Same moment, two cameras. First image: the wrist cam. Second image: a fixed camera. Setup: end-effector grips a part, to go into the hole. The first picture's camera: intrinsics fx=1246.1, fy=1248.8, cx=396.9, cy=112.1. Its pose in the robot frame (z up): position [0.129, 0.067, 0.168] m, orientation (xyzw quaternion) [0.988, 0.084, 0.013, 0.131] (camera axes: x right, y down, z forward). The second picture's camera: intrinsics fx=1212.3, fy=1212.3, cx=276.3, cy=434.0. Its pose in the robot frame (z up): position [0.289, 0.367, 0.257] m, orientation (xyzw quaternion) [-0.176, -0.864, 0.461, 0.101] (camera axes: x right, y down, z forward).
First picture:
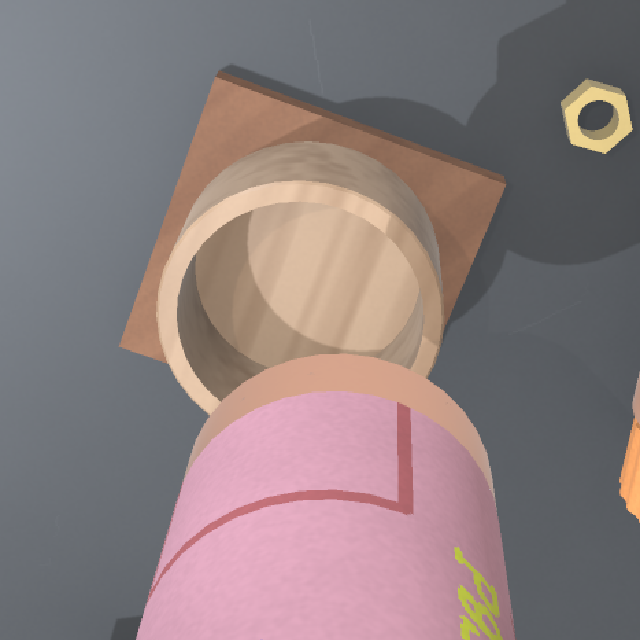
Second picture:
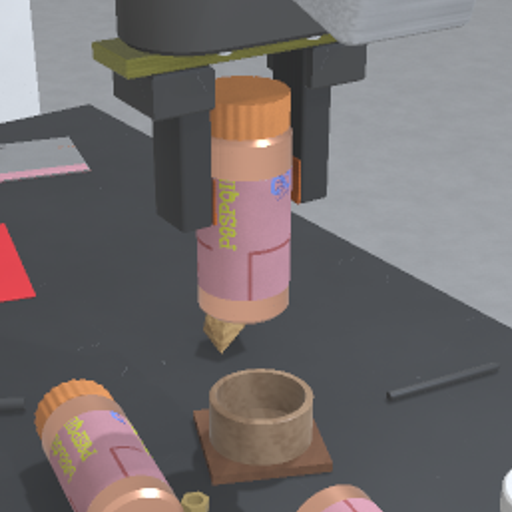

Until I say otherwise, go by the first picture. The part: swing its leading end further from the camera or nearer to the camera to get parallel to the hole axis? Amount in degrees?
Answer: 0 degrees

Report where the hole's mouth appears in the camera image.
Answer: (300, 318)

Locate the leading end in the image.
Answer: (340, 484)

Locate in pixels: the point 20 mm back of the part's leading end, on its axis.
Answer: (331, 598)

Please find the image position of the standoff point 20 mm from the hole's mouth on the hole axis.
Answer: (289, 384)

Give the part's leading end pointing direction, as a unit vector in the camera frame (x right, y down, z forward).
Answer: [0.00, -0.26, 0.97]

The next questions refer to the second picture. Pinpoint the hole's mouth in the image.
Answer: (261, 395)

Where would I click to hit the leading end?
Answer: (243, 305)

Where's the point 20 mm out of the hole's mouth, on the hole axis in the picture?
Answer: (261, 351)

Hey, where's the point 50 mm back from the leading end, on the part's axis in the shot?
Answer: (243, 179)

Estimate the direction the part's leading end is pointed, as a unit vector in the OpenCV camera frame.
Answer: [-0.01, 0.83, 0.55]

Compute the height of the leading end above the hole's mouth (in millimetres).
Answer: 41.8 mm

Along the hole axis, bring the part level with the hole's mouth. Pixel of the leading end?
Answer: (244, 399)

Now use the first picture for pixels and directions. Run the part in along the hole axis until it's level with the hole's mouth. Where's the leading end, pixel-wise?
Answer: (351, 325)

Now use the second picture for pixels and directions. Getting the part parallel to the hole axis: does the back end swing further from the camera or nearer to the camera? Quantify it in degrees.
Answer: 0 degrees
